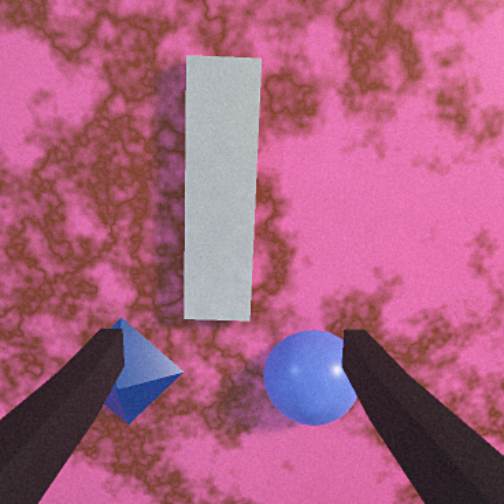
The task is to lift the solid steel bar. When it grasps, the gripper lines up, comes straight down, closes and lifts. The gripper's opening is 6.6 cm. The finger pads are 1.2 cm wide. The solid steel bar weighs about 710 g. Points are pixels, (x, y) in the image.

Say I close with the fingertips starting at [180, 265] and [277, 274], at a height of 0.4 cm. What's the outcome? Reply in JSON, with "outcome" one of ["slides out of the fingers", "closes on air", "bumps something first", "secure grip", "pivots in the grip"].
{"outcome": "pivots in the grip"}
